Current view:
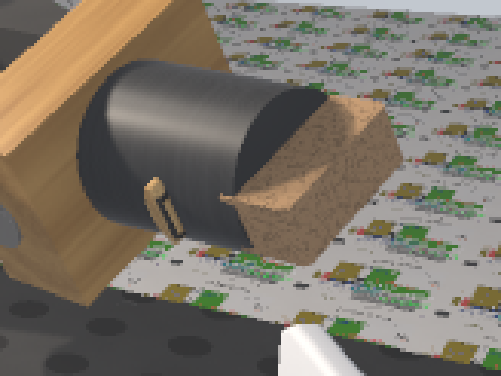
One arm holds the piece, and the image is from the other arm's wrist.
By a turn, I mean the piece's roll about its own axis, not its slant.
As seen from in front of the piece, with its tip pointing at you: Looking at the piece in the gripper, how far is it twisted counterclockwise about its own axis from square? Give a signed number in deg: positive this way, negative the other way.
19

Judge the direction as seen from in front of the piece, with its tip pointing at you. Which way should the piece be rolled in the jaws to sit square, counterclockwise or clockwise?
Clockwise

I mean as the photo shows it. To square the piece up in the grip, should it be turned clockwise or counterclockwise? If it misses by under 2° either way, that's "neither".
Clockwise
